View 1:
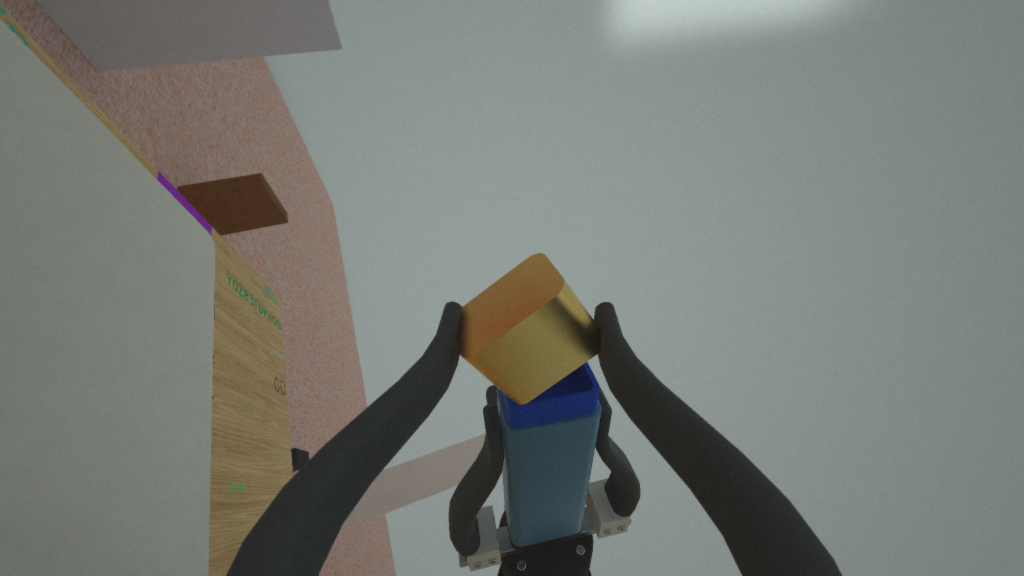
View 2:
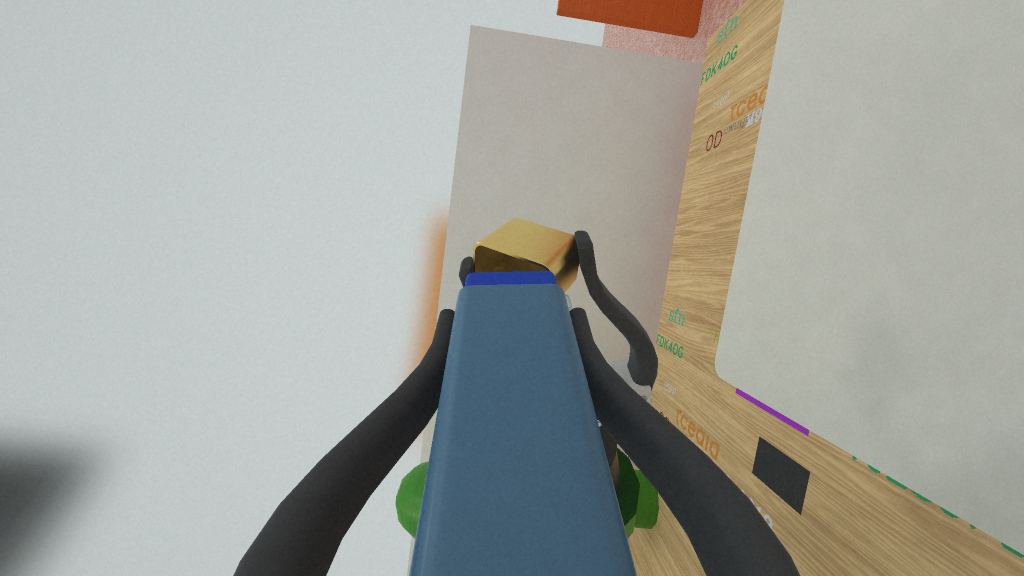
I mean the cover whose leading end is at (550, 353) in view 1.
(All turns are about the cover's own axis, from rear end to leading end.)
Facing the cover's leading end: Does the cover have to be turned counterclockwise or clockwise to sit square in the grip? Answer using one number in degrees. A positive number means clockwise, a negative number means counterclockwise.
-20

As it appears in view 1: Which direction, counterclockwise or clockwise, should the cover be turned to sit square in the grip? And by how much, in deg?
clockwise, 20 deg

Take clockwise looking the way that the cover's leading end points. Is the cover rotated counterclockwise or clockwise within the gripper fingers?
counterclockwise
